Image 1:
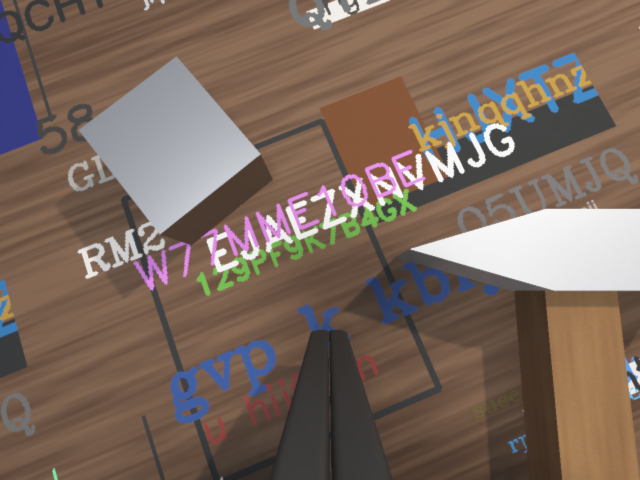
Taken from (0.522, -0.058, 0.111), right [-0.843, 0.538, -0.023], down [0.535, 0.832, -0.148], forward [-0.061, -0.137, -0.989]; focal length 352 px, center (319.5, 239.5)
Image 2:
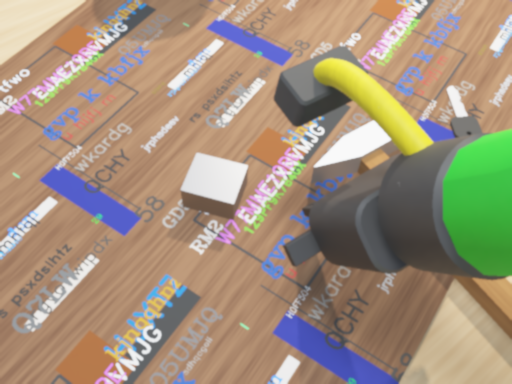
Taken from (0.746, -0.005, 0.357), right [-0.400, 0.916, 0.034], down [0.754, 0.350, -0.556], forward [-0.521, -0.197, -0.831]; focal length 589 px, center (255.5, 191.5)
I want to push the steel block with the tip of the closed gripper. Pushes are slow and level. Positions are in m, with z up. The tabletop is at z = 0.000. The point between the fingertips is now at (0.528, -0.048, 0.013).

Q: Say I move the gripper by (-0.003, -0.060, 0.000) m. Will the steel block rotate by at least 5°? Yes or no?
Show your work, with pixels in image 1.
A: The push goes from (328, 337) to (227, 155).
In image 1, it goes mostly up.
The center of mass is at (184, 157). Projected to the push's height, it's at (181, 154).
The push's line passes right of the center of mass.
Pushing up, right of the center of mass, turns it counterclockwise.
Answer: Yes

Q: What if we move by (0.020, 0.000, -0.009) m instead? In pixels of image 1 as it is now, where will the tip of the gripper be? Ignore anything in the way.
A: (271, 370)

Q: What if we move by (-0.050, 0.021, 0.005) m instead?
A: (535, 302)

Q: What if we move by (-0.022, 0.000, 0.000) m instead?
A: (397, 292)

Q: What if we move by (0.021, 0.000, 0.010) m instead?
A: (255, 390)

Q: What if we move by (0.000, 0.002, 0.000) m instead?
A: (333, 344)
